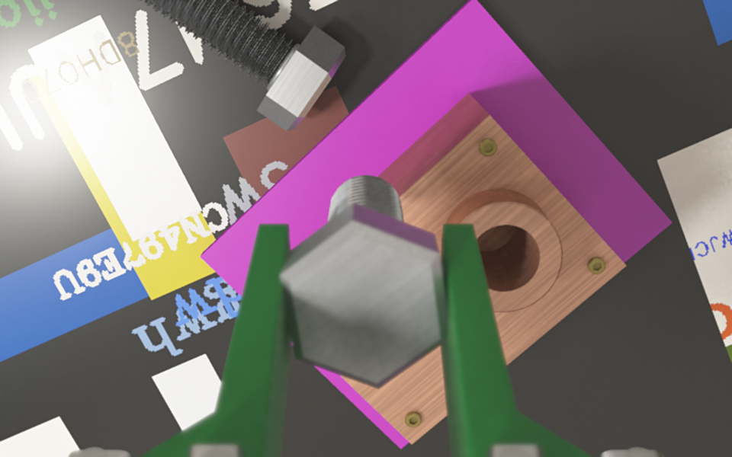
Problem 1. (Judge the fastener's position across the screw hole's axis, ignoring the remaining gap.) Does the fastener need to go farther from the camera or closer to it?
Farther from the camera, by 24.0 mm.
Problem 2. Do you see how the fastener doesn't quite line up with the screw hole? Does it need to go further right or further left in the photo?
It needs to go further right.
